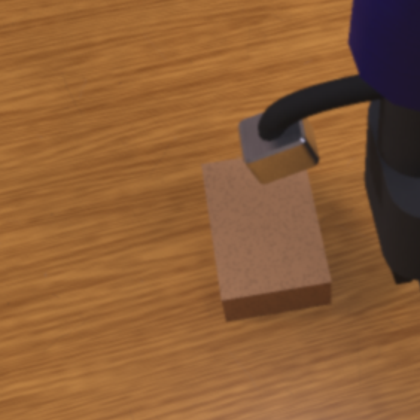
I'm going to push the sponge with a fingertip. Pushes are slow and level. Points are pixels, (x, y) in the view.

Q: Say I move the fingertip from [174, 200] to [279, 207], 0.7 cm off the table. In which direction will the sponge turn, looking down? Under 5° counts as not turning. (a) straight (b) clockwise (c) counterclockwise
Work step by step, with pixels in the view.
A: In the view, it goes mostly right.
The center of mass is at [265, 233]. Projected to the push's height, it's at [266, 238].
The push's line passes above the center of mass.
Pushing right, above the center of mass, turns it clockwise.
Answer: b
